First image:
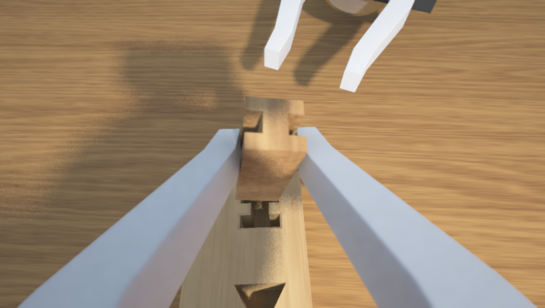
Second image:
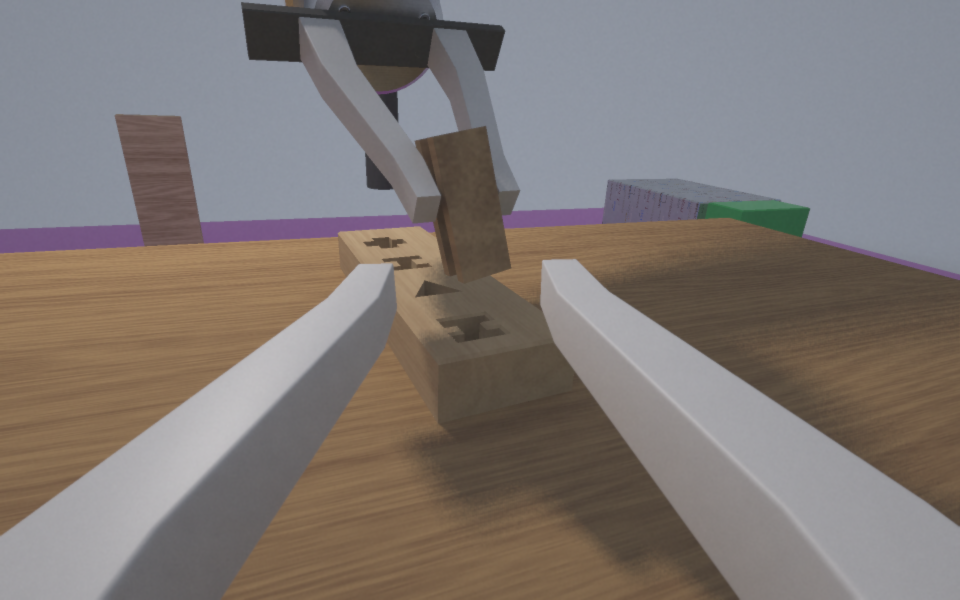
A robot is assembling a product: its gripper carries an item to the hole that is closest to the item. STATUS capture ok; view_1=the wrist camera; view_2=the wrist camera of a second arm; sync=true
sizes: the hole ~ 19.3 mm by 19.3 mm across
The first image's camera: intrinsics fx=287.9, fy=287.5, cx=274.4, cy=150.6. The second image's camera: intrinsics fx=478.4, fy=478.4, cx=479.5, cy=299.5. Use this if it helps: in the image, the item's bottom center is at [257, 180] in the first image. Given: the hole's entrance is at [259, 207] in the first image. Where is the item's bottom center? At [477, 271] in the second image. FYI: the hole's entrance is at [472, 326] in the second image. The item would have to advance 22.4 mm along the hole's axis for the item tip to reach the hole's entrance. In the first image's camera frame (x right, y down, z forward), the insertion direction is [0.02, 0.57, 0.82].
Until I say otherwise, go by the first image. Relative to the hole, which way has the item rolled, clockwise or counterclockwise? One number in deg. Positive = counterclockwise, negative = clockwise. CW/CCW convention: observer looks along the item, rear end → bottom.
0
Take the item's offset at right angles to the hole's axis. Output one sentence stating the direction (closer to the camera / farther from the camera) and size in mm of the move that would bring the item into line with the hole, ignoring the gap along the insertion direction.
Move it 2.7 mm closer to the camera.
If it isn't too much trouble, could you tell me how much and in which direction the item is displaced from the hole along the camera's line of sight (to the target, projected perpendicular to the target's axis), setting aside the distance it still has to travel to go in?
2.7 mm away from the camera
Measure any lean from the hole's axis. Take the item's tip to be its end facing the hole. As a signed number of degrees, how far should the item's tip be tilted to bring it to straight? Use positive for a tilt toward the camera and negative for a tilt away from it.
+9°
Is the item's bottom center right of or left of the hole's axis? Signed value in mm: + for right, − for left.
0.6
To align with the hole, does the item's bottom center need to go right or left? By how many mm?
left, 0.6 mm
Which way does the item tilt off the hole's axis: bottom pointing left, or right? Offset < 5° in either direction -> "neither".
left
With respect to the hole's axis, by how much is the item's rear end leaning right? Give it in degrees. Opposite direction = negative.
10
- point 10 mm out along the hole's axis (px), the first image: [258, 198]
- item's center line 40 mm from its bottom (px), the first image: [272, 134]
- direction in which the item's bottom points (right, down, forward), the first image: [-0.17, 0.45, 0.87]
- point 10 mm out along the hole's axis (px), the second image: [473, 301]
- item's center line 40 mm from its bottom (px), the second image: [453, 154]
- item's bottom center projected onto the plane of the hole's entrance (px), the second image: [474, 329]
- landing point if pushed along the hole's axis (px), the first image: [260, 202]
